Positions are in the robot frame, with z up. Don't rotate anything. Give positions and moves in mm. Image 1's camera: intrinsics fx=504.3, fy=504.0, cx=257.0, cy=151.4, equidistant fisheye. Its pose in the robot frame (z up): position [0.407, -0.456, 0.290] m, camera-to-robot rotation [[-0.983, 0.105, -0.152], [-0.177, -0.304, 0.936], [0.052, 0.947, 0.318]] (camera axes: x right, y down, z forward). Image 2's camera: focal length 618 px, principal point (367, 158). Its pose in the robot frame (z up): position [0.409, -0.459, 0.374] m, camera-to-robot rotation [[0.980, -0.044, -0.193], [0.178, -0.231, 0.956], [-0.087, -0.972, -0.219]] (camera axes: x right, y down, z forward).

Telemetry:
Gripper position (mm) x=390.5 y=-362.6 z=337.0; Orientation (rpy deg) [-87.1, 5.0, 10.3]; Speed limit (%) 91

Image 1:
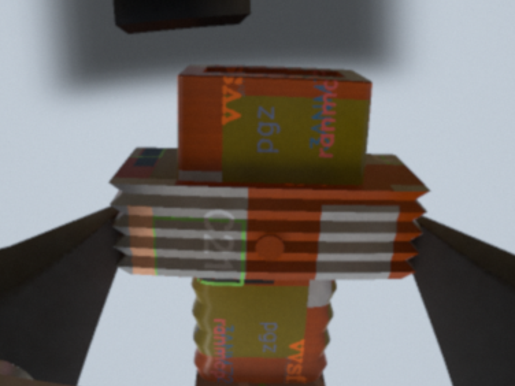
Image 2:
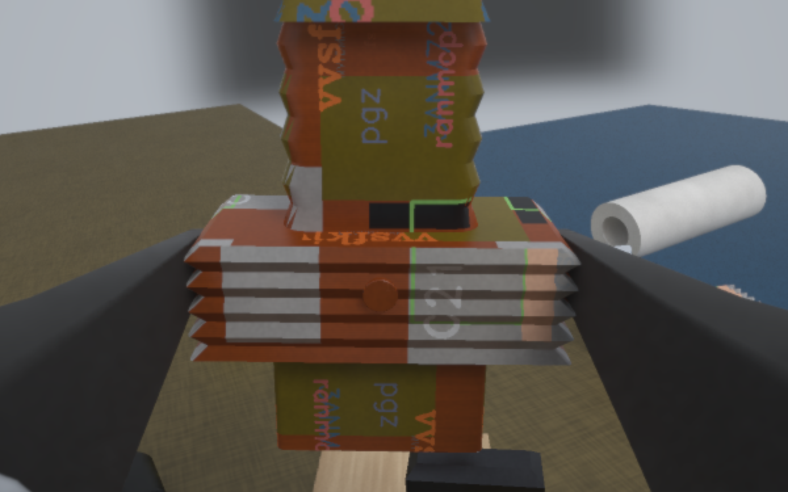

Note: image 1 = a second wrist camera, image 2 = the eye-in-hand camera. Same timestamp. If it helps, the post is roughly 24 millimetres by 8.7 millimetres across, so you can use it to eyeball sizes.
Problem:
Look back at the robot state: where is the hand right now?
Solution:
x=390.5 y=-362.6 z=337.0
